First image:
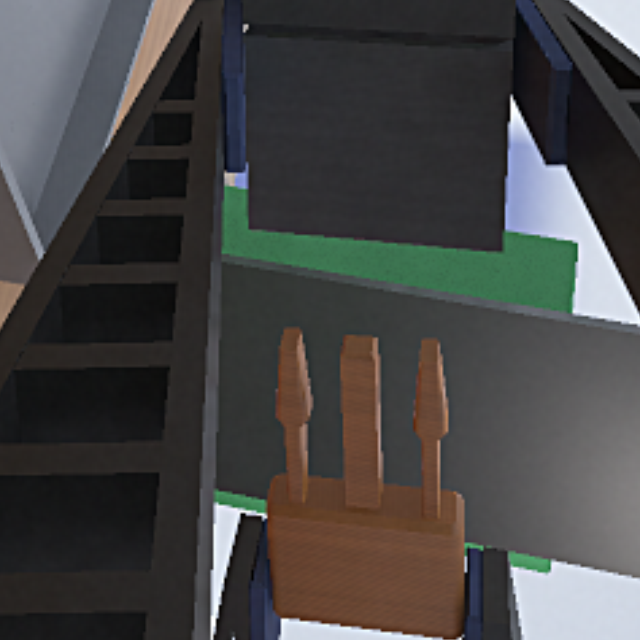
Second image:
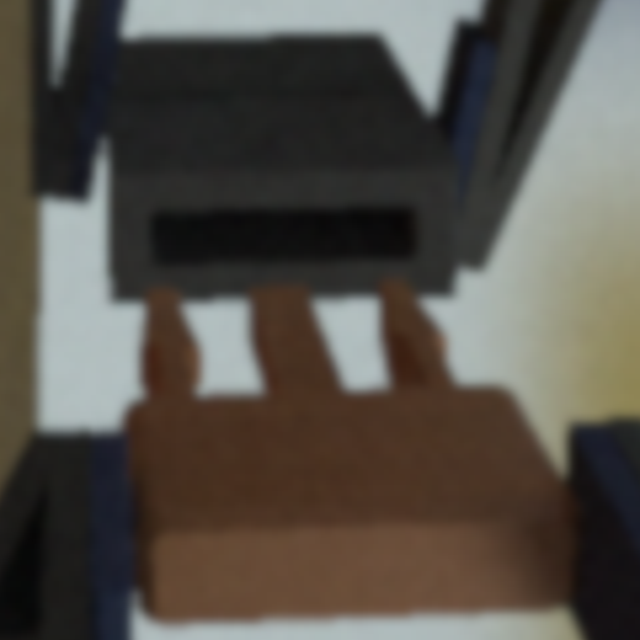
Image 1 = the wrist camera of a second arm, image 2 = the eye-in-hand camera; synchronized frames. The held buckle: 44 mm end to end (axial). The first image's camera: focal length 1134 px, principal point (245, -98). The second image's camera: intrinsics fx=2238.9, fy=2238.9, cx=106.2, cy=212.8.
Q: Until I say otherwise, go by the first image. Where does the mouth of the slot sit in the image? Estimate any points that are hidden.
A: (377, 215)
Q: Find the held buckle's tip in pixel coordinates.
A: (359, 344)
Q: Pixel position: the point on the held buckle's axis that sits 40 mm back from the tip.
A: (367, 589)
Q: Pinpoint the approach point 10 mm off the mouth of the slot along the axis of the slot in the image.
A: (376, 286)
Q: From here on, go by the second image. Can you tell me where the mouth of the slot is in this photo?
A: (283, 235)
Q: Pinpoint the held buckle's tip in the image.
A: (276, 311)
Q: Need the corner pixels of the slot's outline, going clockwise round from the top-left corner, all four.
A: (148, 210), (418, 205), (417, 261), (149, 266)
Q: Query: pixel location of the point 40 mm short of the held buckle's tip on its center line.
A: (353, 541)
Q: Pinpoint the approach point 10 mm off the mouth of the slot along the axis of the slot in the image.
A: (293, 272)
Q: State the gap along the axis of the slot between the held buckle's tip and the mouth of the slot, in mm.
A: 19 mm
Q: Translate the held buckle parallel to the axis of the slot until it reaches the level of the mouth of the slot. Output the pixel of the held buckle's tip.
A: (258, 237)
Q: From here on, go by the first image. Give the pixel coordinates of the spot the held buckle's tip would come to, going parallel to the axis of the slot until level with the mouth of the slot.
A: (360, 213)
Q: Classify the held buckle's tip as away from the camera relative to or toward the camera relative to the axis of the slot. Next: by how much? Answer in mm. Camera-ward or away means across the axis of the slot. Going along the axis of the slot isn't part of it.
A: 0 mm
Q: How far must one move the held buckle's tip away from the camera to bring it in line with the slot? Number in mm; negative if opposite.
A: 0
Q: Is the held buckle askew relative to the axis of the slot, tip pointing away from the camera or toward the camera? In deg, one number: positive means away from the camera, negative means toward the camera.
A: -1
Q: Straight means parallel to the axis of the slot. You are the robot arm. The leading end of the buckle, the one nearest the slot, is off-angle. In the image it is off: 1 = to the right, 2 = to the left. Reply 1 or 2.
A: 2
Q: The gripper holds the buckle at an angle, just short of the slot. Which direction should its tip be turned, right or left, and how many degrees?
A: Right, 2 degrees
